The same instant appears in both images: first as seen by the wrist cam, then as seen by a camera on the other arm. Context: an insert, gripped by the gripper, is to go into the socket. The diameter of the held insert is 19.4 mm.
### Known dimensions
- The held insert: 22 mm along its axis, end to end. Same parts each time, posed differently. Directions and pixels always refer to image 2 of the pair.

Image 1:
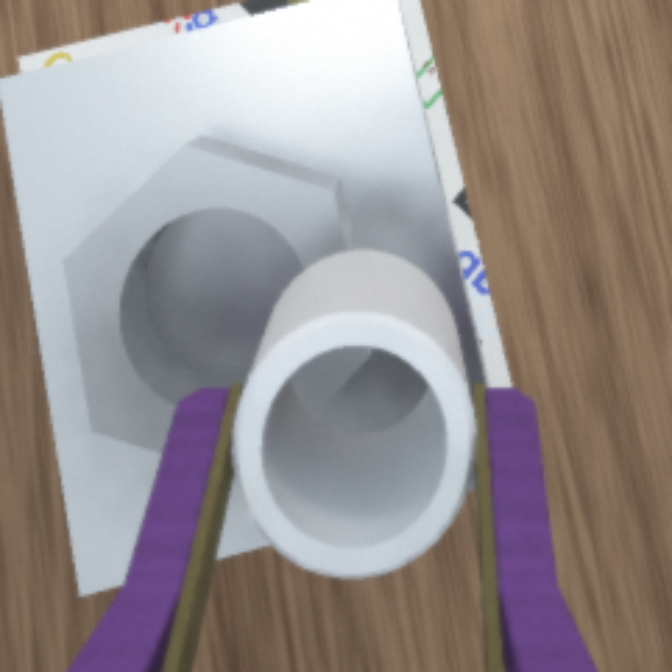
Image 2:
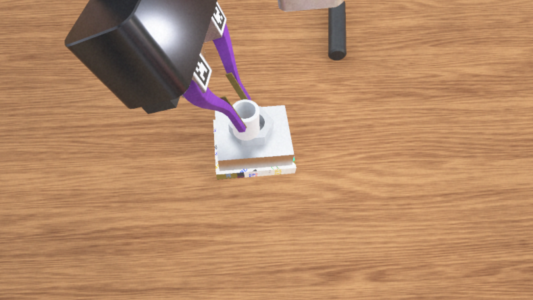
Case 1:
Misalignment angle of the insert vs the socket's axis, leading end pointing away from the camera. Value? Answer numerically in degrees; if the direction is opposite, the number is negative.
+2
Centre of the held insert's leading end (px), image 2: [246, 129]
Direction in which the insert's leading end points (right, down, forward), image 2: [0.03, 0.49, 0.87]

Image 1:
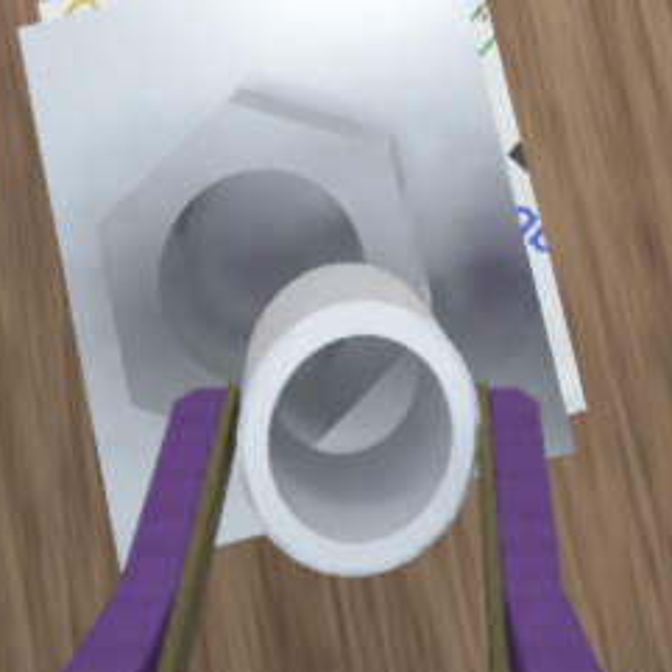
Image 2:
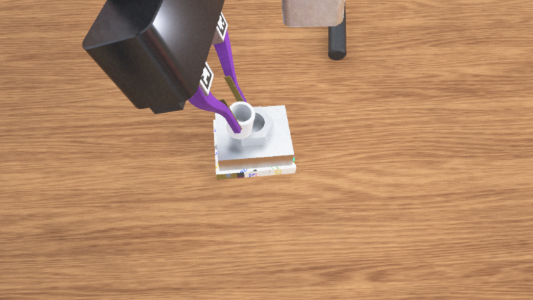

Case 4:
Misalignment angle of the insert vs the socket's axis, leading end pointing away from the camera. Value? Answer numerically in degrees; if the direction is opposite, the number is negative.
+9
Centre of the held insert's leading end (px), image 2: [239, 128]
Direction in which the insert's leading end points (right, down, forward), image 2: [-0.12, 0.38, 0.92]

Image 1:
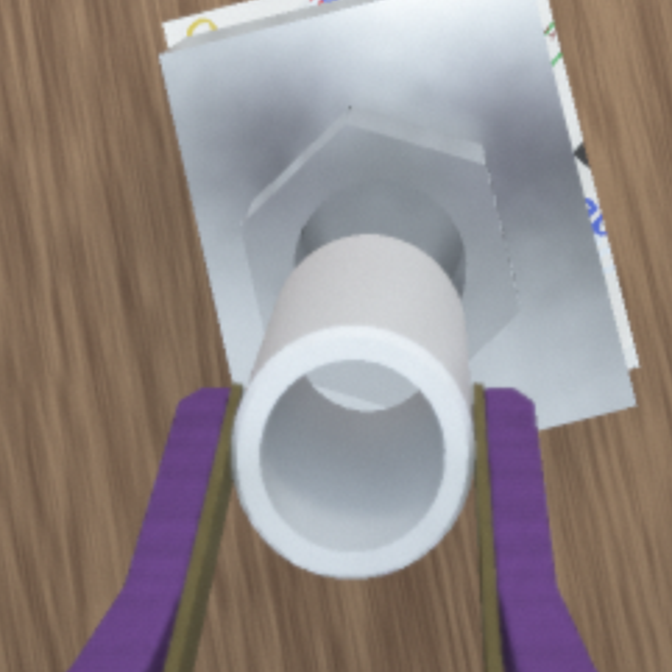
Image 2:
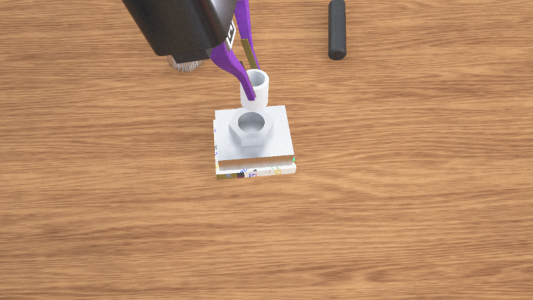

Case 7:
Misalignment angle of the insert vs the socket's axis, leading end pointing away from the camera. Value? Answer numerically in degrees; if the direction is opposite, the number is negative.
0
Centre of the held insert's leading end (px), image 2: [254, 101]
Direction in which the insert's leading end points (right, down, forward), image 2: [0.00, 0.52, 0.85]

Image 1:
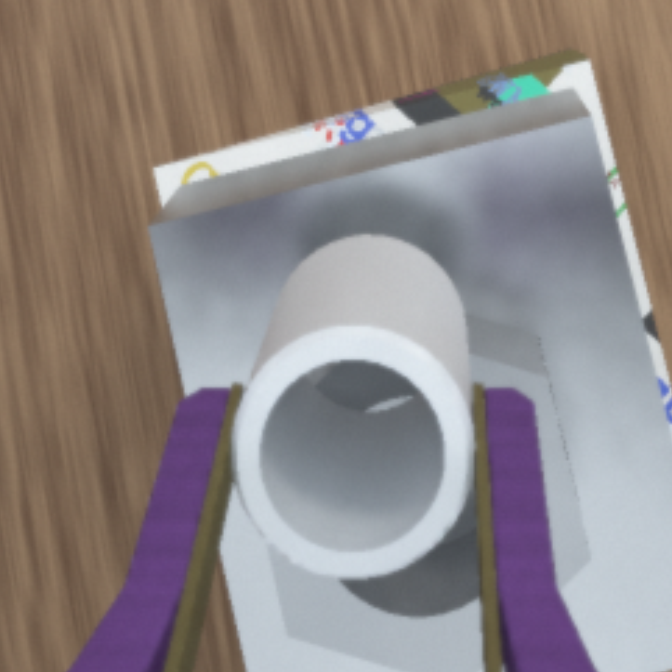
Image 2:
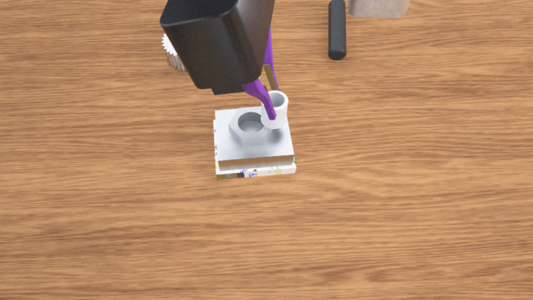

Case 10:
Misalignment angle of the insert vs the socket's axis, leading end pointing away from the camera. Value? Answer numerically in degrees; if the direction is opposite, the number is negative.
0
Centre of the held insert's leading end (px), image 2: [273, 119]
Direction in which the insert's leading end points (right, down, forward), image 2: [0.00, 0.53, 0.85]

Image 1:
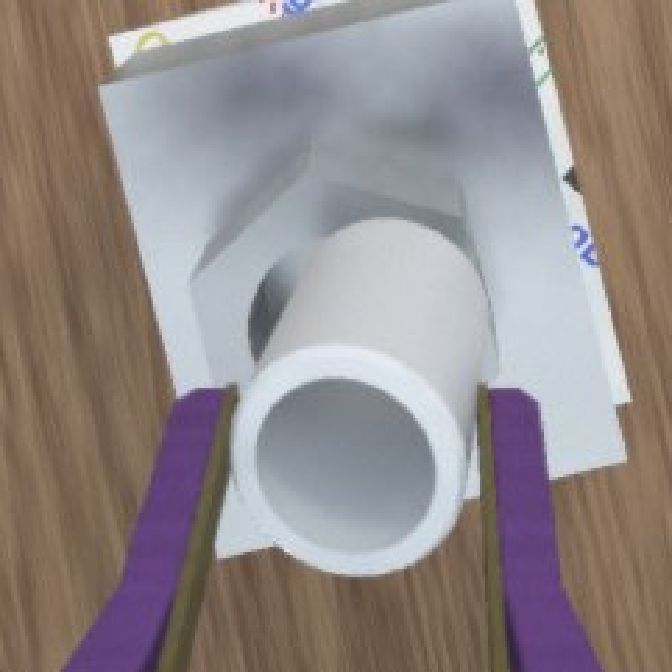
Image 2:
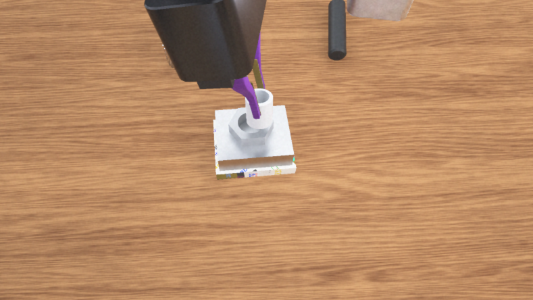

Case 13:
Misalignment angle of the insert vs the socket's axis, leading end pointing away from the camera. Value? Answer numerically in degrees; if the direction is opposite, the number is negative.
-8
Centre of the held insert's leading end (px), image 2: [259, 120]
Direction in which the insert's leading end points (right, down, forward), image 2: [0.04, 0.64, 0.77]

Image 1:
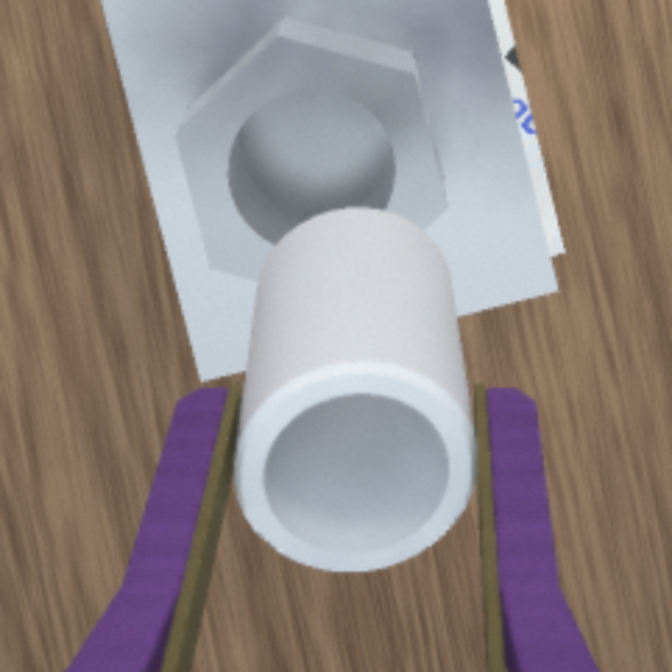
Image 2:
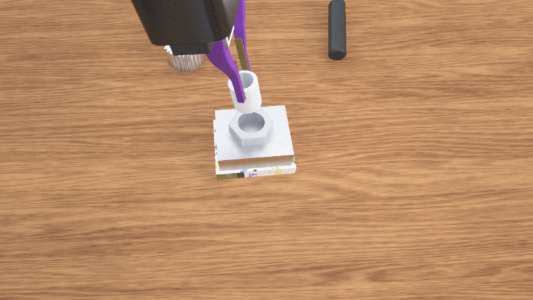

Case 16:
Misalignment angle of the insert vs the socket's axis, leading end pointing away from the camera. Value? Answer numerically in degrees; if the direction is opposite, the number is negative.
+1
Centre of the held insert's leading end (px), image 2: [247, 102]
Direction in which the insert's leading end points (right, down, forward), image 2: [0.15, 0.50, 0.85]
